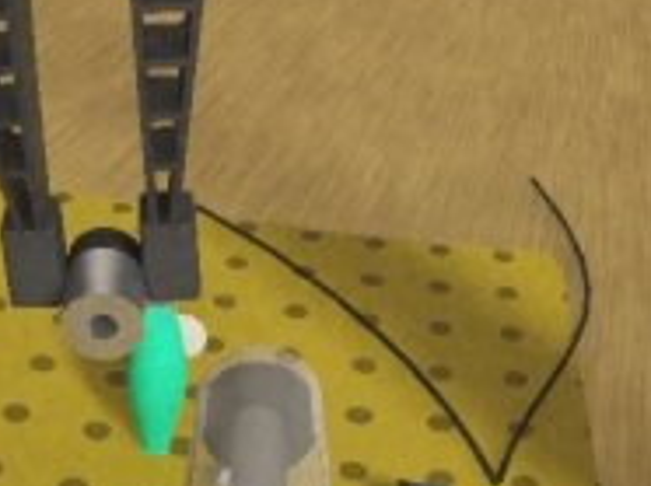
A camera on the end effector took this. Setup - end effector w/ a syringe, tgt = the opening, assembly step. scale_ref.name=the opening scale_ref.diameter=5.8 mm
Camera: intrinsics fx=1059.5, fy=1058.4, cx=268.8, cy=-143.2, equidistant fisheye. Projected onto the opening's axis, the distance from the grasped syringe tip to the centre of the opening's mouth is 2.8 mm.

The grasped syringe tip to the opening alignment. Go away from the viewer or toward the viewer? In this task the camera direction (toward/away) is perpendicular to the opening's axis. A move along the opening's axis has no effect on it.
Toward
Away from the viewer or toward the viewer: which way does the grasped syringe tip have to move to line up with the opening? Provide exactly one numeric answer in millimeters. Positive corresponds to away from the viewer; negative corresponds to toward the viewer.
-6.3
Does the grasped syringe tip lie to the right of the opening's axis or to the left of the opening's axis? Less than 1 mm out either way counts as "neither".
Right
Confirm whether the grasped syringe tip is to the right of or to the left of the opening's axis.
Right
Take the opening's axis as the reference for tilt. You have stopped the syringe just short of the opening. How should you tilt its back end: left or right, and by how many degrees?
Right, 6°
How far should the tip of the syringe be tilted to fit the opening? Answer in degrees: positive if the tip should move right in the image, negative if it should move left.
-6°
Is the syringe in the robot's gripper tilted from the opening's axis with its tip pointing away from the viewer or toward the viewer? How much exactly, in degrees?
11 deg away
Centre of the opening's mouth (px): (102, 327)
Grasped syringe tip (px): (260, 354)
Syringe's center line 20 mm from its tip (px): (259, 406)
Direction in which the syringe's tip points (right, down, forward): [0.00, 0.01, 1.00]
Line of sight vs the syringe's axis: 26 deg
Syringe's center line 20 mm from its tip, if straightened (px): (272, 423)
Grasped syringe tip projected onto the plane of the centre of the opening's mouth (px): (258, 345)
